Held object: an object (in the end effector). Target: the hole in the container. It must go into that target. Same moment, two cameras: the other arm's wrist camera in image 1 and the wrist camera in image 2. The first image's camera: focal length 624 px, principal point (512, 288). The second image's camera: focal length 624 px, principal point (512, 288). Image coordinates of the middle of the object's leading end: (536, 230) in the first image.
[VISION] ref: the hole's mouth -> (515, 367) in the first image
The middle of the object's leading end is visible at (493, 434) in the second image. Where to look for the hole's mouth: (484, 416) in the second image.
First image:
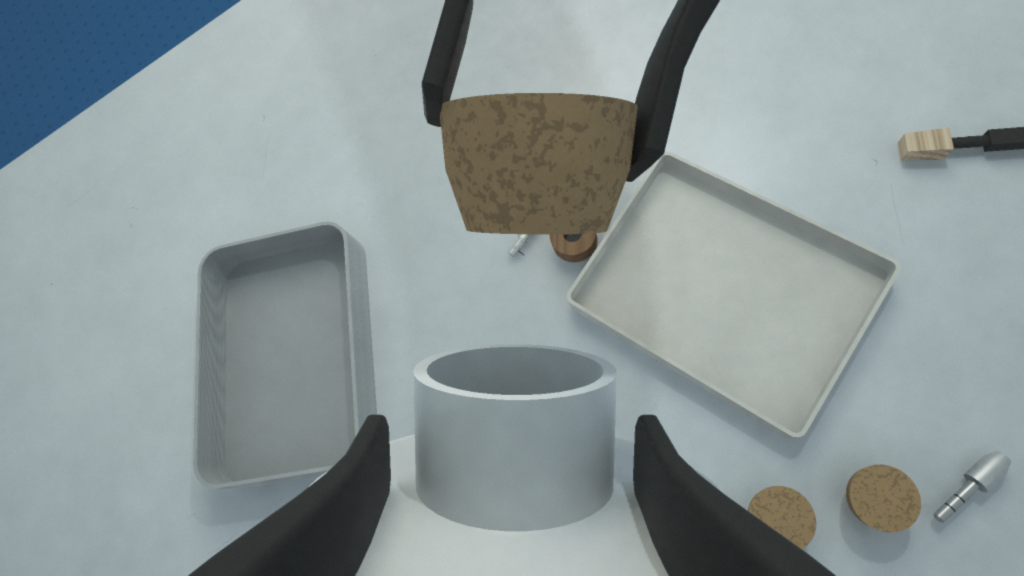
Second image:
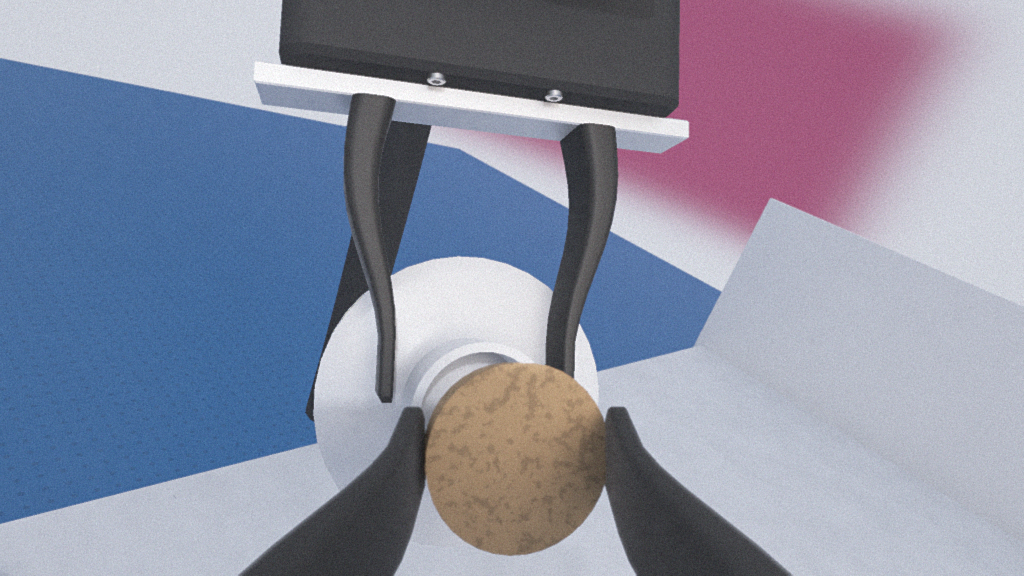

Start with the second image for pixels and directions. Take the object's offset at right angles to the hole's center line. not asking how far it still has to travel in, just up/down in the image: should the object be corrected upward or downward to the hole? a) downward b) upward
a
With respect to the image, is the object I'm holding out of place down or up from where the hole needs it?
up
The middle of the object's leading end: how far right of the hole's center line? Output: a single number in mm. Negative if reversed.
-3.9
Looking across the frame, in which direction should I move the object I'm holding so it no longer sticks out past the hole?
To the right.
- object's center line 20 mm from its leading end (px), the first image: (537, 121)
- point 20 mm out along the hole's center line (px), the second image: (503, 431)
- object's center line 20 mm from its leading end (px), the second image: (518, 455)
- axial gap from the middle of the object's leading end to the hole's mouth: 26.8 mm
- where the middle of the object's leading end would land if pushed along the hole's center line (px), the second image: (470, 414)
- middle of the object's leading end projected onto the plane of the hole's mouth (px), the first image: (535, 368)
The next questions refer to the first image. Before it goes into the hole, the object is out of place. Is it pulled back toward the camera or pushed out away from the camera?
Pulled back
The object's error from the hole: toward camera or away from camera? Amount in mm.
Toward camera, 0.6 mm.
